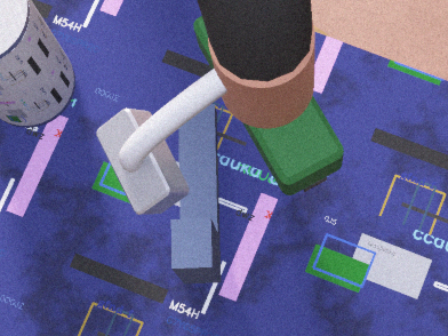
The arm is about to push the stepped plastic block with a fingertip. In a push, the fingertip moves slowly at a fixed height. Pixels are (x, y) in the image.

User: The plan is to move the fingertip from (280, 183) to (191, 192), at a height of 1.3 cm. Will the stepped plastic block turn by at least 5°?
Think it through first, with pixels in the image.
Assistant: In the image, it goes mostly left.
The center of mass is at (197, 215).
The push's line passes above the center of mass.
Pushing left, above the center of mass, turns it counterclockwise.
Answer: Yes.
